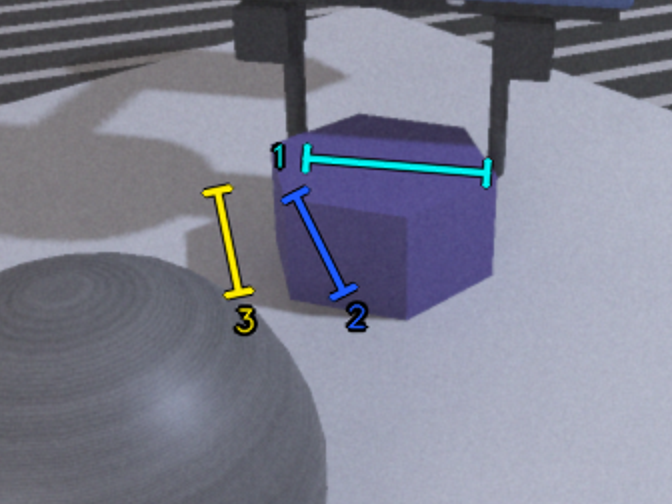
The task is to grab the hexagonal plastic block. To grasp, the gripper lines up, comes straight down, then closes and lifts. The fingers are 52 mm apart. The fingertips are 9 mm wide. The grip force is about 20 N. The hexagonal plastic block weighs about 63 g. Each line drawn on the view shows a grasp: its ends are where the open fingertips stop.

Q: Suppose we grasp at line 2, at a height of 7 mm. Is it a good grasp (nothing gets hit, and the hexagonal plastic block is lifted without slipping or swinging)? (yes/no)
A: no
